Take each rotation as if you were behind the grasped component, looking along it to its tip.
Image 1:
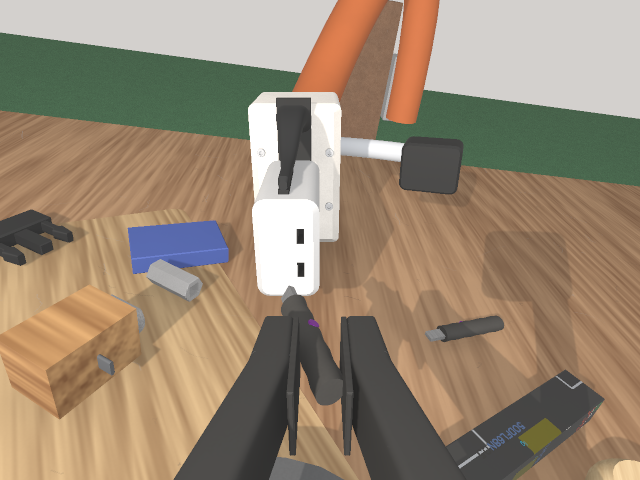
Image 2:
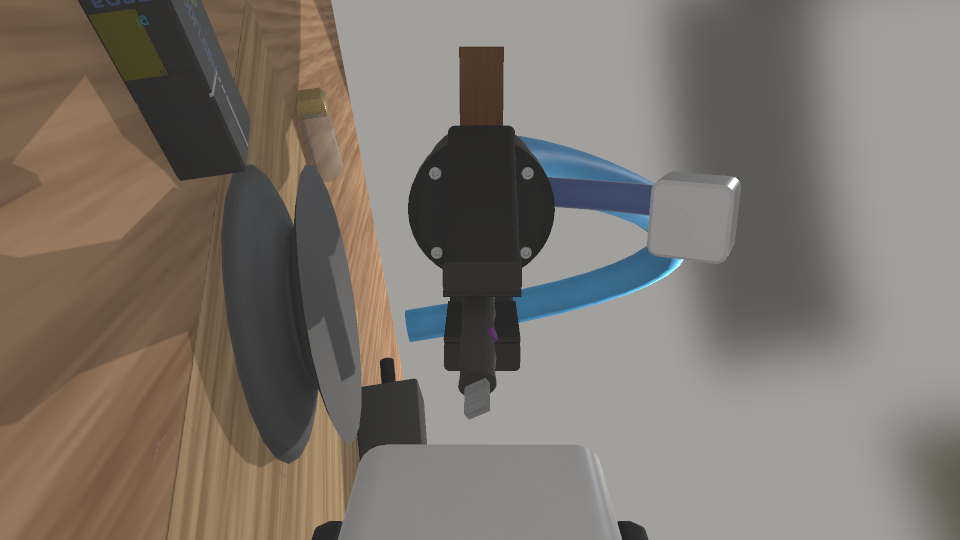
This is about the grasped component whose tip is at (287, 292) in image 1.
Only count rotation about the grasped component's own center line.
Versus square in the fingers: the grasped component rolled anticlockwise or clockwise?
clockwise
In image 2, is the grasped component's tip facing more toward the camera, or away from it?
toward
